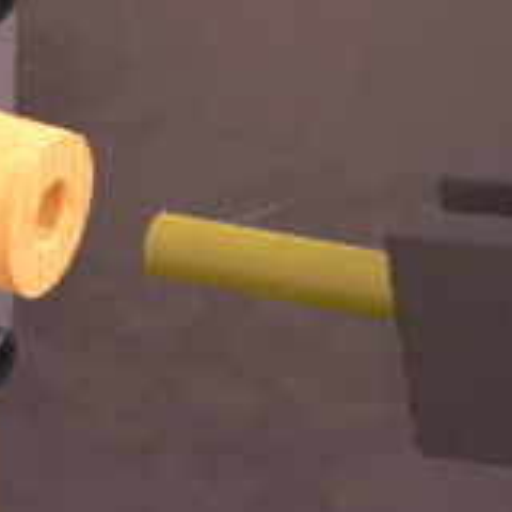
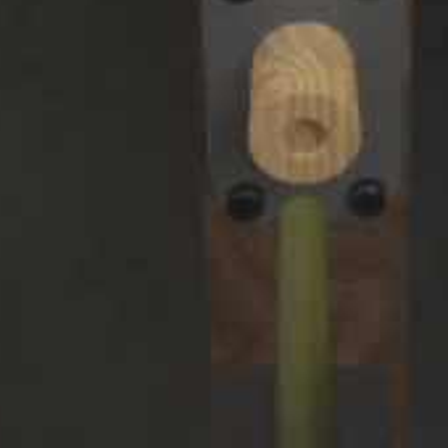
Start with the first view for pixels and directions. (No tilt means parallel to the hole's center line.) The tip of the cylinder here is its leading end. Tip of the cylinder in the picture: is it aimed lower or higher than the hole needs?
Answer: lower
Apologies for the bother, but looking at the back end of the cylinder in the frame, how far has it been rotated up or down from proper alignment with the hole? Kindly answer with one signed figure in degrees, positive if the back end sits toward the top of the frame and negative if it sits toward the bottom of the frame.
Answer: +5°
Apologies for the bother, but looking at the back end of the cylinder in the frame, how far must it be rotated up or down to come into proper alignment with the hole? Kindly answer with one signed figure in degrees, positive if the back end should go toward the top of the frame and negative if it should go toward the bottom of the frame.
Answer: -5°
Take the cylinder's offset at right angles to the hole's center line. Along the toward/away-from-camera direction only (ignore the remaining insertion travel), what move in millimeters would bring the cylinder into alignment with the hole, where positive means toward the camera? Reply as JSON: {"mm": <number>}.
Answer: {"mm": -1}
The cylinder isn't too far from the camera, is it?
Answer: No, it isn't.
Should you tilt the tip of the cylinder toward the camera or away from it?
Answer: toward
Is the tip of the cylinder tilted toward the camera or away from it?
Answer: away
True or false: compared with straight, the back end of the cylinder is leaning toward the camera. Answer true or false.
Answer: true
